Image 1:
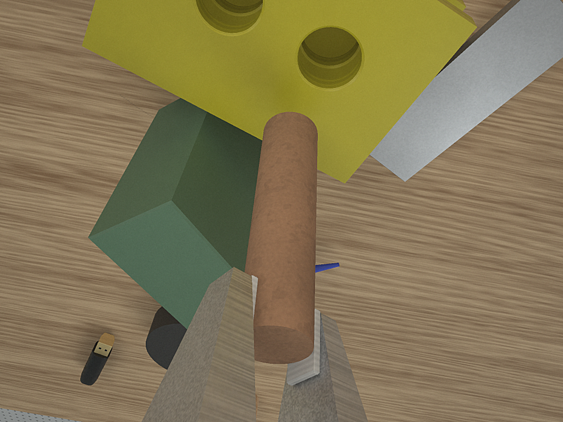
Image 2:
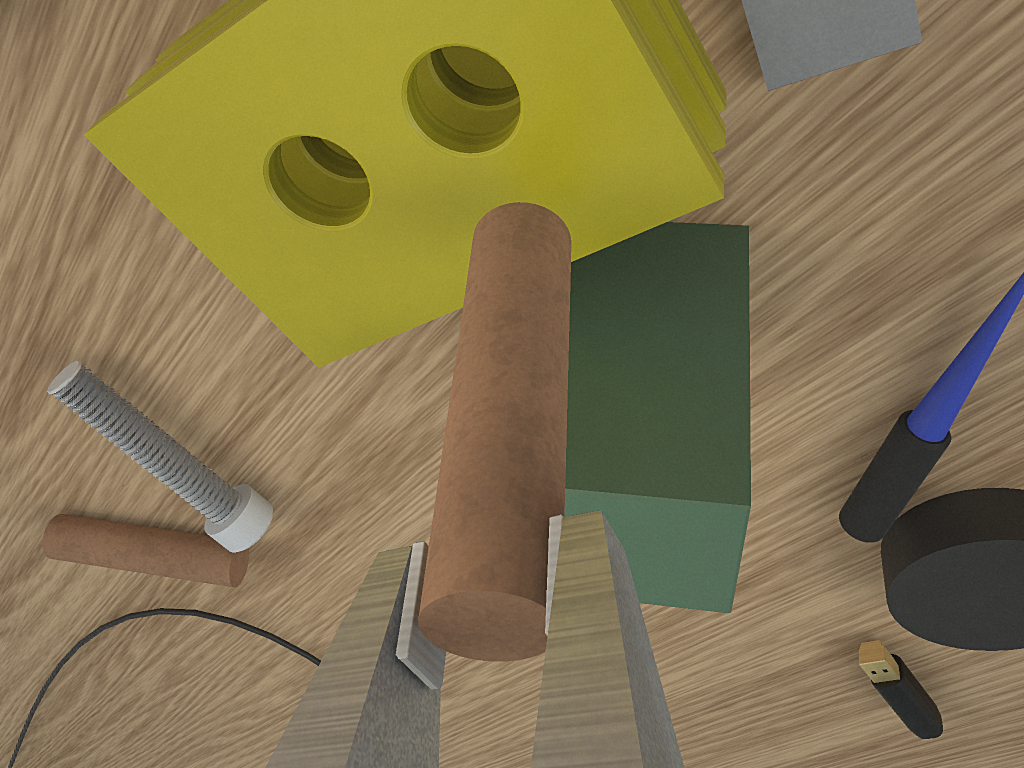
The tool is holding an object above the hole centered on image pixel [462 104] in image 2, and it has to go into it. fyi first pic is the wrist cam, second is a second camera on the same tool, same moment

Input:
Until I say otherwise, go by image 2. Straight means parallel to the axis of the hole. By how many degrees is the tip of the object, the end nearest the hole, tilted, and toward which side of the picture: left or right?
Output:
7° to the left

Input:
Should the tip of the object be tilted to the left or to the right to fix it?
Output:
The tip should be tilted to the right.

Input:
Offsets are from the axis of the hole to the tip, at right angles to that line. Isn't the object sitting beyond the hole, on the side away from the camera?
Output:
Yes

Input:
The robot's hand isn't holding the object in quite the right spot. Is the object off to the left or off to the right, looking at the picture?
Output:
It's off to the right.
